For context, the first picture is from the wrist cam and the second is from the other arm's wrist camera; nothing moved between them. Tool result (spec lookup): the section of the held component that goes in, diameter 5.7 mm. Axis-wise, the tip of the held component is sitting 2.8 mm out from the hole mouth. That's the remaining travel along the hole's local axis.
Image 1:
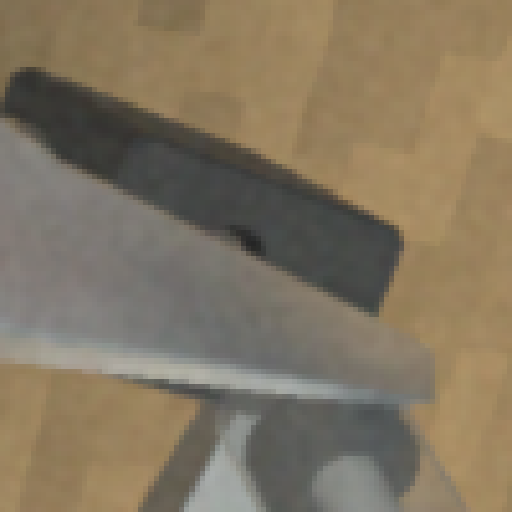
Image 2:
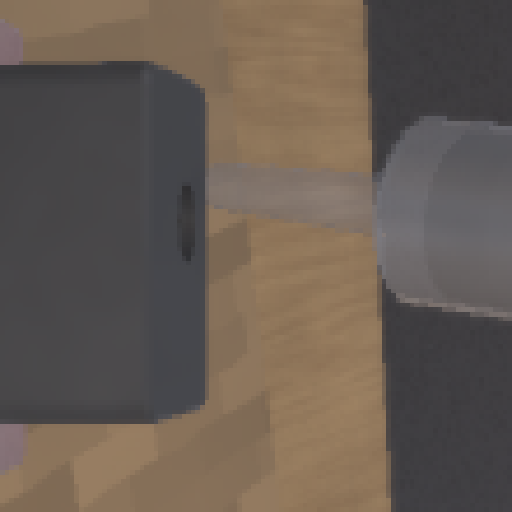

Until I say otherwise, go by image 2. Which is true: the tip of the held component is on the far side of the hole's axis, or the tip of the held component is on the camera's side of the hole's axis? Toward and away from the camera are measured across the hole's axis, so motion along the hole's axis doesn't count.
far side
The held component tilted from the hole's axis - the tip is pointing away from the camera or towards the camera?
away
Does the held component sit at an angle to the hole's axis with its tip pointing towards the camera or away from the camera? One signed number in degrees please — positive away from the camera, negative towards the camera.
23.5
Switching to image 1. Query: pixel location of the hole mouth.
[232, 263]
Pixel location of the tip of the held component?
[216, 247]
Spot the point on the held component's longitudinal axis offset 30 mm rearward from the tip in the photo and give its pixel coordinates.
[331, 455]
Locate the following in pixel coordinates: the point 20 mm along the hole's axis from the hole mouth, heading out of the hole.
[319, 318]
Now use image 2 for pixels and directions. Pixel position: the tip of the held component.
[217, 185]
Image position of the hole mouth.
[187, 222]
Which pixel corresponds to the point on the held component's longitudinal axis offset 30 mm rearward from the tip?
[493, 220]
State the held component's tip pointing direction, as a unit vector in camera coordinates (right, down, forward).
[-0.81, -0.14, 0.56]
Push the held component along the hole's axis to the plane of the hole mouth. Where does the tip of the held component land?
[189, 185]
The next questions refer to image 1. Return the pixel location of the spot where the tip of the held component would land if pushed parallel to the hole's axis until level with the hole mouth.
[205, 240]
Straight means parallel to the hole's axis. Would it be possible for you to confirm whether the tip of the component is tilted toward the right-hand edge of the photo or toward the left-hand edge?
It is tilted toward the right-hand edge.
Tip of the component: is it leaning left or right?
Right.
